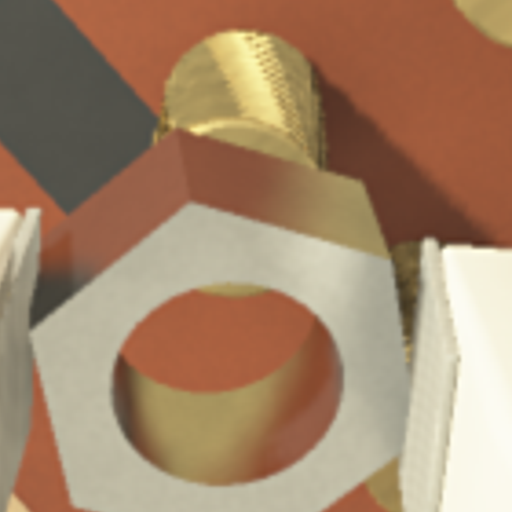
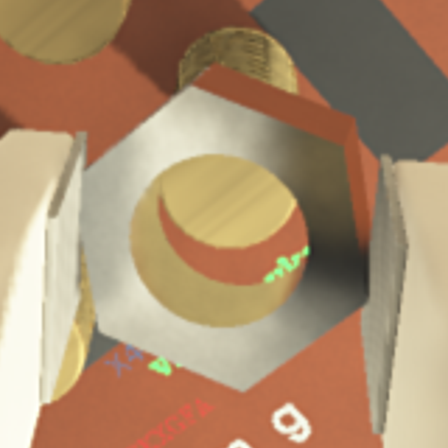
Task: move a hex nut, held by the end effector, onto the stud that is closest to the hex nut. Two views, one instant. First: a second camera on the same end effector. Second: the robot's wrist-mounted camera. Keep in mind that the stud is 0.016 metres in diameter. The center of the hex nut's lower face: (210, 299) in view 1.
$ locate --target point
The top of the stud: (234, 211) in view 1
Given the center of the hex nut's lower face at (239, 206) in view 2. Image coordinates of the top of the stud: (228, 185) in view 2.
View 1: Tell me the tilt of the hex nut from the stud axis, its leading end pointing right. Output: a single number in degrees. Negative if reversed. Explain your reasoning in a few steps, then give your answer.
Leading end at (210, 299)
10 mm back along its center line: (222, 362)
If it were straight, that would be at (206, 345)
The difference has a component of 18.3 px right
At about 13.8 px/mm, that's 18.3 / 13.8 = 1.3 mm
Its tail end leans asin(1.3 / 10) = 7° that way, so its leading end points left
Answer: -7
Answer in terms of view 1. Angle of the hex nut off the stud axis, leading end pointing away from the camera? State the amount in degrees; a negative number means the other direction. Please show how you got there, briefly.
Leading end at (210, 299)
10 mm back along its center line: (222, 362)
If it were straight, that would be at (206, 345)
The difference has a component of 16.6 px farther from the camera
At about 12.87 px/mm, that's 16.6 / 12.87 = 1.3 mm
Its tail end leans asin(1.3 / 10) = 7° that way, so its leading end points closer to the camera
Answer: -7
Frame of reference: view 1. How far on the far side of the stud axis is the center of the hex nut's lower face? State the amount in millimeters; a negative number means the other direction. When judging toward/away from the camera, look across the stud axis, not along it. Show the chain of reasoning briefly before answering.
View 1: leading end at (210, 299), stud at (234, 211)
View 2: leading end at (239, 206), stud at (228, 185)
Let g be the gap along the axis, d the offset away from view 1's camera, and s the offset to the right in view 1
s ≈ -1.2 mm
In view 1 it looks 6.9 mm out along the axis: 0.29 g + 0.96 d + 0.01 s = 6.9
In view 2 it looks 2.0 mm out along the axis: 0.37 g - 0.93 d - 0.01 s = 2.0
Solving: g = 13.3 mm, d = 3.2 mm
Answer: +3.2
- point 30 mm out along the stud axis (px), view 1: (223, 338)
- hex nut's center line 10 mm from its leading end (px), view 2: (223, 232)
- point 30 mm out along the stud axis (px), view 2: (218, 306)
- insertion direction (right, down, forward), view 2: [0.09, -0.38, 0.92]
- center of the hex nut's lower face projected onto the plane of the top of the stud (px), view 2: (242, 159)
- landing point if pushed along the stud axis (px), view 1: (216, 246)
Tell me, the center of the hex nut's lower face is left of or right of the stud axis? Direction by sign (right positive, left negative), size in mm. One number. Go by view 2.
+1.3
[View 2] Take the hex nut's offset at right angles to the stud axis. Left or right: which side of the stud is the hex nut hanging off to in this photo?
right
